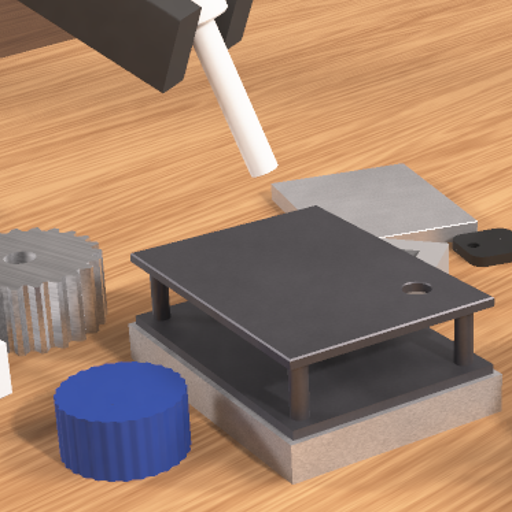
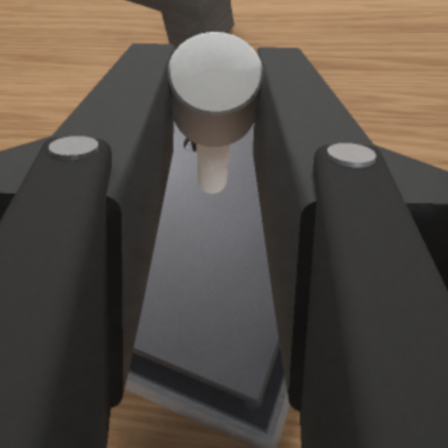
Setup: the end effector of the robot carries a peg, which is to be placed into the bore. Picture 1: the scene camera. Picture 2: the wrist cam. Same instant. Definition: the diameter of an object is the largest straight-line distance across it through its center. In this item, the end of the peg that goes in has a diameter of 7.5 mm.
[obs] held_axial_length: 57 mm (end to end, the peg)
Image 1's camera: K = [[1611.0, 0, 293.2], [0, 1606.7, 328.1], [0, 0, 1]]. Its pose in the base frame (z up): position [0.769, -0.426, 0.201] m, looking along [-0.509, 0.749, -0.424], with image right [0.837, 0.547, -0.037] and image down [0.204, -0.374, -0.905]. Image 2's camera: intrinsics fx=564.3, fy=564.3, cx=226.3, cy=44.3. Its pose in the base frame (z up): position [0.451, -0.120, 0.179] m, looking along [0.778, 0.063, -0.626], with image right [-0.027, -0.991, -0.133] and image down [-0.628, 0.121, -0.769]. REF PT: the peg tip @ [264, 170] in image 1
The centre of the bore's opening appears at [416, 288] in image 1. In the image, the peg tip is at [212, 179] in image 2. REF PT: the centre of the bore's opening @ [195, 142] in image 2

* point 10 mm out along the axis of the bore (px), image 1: [416, 252]
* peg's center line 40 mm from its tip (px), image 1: [201, 28]
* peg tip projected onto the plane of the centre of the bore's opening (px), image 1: [269, 273]
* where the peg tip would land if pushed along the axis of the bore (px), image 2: [227, 241]
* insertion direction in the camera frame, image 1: [0.04, 0.90, 0.42]

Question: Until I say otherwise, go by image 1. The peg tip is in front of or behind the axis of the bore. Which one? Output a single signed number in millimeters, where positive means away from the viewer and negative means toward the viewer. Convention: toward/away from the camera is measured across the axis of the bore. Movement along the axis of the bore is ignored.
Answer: 12

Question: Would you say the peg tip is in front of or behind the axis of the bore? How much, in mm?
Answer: behind, 12 mm
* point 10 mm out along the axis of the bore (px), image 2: [190, 122]
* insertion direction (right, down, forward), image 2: [0.13, 0.77, 0.63]
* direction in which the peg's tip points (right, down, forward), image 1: [0.39, 0.86, 0.34]

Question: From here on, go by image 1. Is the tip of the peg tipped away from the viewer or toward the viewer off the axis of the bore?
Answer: toward
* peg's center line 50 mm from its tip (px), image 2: [214, 89]

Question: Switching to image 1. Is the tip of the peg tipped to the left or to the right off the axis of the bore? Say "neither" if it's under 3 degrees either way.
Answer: right

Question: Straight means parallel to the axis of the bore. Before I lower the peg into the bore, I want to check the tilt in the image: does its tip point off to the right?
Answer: Yes
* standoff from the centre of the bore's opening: 29 mm

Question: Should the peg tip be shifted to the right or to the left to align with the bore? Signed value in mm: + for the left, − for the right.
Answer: -38

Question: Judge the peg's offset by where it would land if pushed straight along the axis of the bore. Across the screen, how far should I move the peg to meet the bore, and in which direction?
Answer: 38 mm to the right
